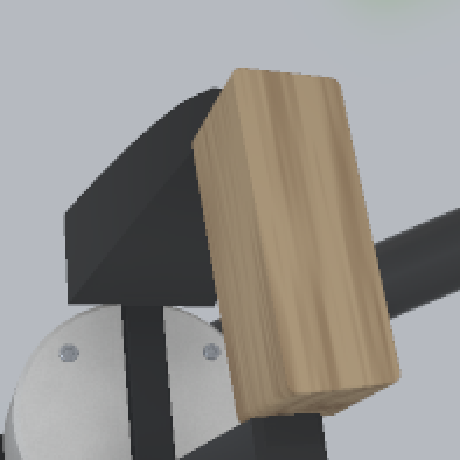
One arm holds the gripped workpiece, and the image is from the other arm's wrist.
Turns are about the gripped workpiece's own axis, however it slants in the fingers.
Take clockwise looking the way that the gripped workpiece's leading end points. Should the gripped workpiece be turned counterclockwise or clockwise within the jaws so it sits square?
Counterclockwise

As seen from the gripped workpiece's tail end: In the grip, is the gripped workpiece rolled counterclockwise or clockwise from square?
Clockwise

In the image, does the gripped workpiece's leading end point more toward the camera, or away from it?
Toward
